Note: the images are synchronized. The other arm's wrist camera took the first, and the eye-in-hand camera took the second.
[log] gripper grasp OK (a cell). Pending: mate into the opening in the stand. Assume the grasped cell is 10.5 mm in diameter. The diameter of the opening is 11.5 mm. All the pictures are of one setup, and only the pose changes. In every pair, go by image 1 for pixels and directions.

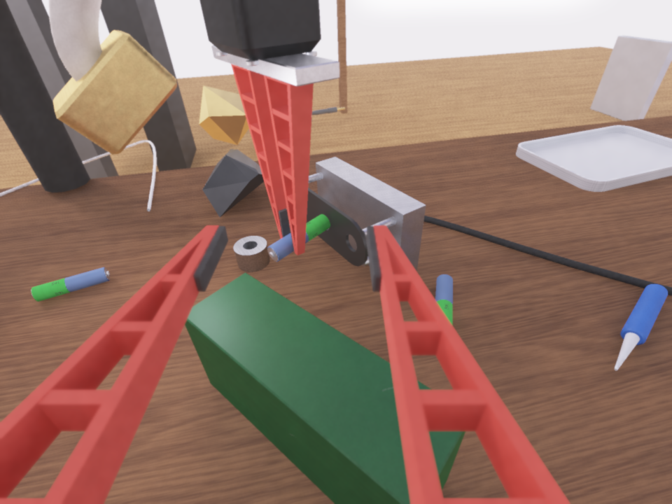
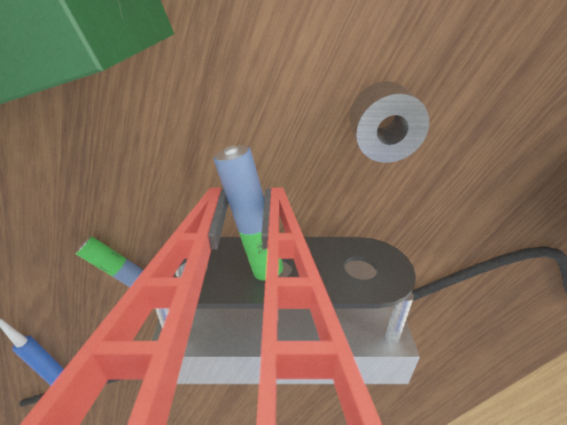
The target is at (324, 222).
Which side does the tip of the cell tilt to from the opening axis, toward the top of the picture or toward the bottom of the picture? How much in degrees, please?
Up, 9°
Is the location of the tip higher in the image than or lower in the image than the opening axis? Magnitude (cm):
0.0 cm
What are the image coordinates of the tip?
(324, 221)
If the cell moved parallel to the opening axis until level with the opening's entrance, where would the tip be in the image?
(326, 220)
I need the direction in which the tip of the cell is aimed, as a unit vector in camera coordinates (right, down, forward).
[0.69, -0.49, 0.54]

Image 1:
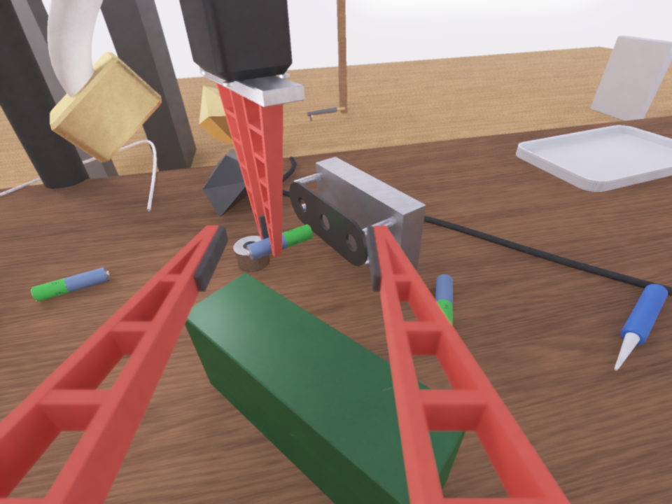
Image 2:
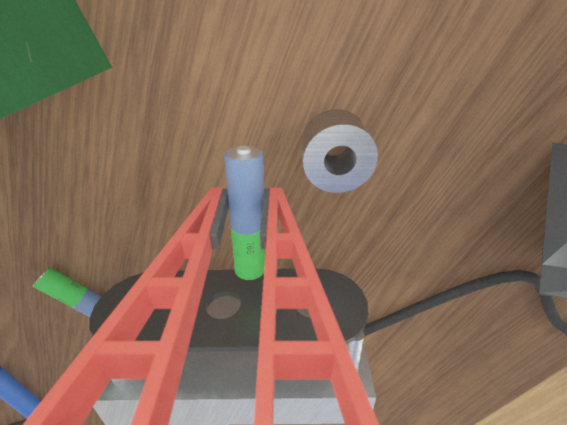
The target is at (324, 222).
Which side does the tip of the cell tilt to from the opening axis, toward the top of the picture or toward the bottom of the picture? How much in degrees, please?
Down, 2°
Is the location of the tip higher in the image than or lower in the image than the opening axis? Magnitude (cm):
Lower, 0.2 cm
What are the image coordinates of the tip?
(309, 231)
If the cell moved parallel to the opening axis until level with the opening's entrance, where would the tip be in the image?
(318, 228)
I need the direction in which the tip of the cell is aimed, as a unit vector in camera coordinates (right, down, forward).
[0.85, -0.34, 0.41]

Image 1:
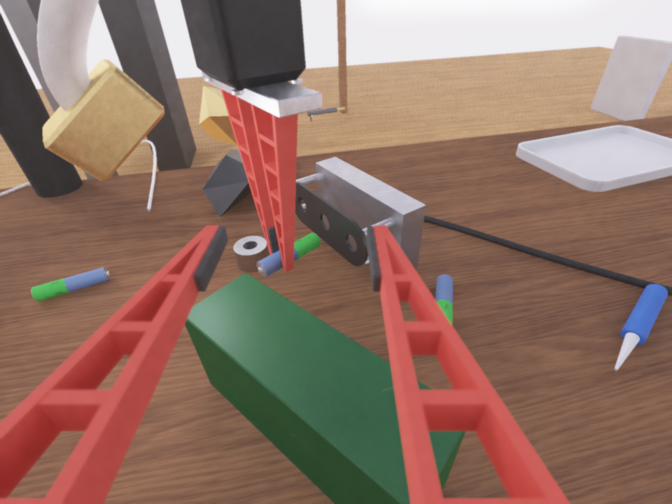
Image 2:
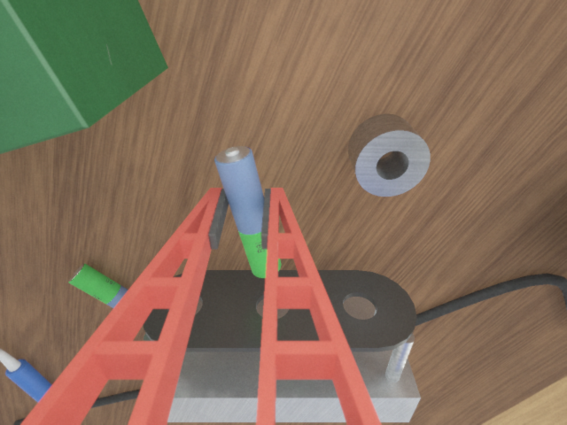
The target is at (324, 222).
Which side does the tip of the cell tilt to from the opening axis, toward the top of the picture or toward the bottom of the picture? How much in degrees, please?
Up, 5°
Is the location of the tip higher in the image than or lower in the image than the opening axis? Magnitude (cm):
Lower, 0.9 cm
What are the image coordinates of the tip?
(315, 239)
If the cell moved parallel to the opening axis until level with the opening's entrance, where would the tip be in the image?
(327, 234)
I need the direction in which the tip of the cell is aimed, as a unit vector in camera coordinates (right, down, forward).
[0.71, -0.43, 0.56]

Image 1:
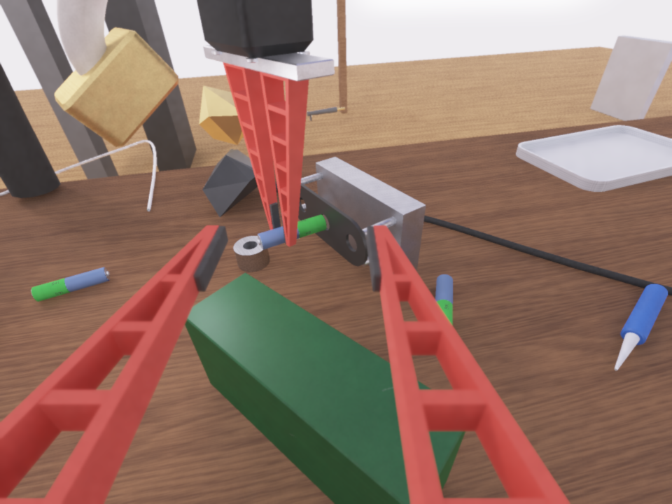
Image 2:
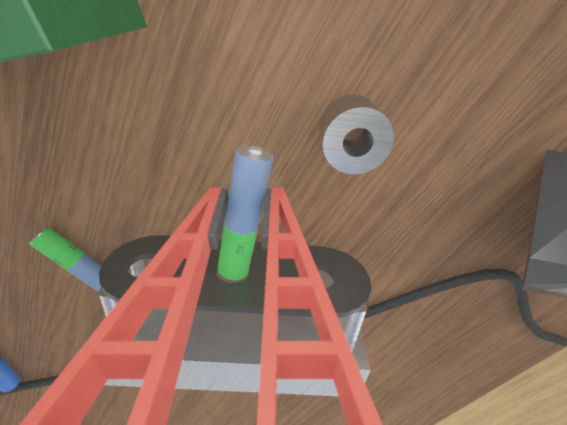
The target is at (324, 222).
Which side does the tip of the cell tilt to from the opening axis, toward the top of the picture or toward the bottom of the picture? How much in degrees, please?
Down, 4°
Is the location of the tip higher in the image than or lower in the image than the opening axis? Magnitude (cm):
0.0 cm
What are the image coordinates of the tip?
(323, 222)
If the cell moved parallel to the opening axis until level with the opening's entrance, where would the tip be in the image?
(324, 221)
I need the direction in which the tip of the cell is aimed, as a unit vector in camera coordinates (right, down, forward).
[0.89, -0.31, 0.34]
